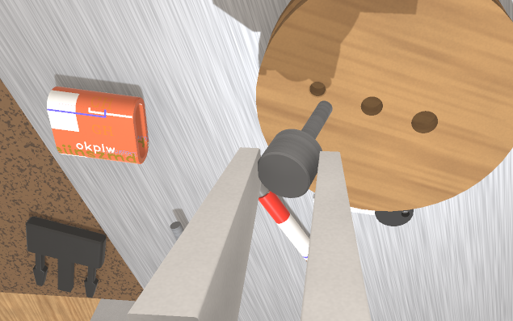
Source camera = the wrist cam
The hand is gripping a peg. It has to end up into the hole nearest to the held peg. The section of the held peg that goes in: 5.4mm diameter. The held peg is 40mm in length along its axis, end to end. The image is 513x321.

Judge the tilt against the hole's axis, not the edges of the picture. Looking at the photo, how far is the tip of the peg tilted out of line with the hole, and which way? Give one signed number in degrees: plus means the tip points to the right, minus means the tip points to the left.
14.9°
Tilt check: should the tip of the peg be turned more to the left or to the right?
left
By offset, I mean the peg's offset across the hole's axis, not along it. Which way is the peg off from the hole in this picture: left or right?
right
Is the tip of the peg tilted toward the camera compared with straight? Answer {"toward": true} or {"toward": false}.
{"toward": true}
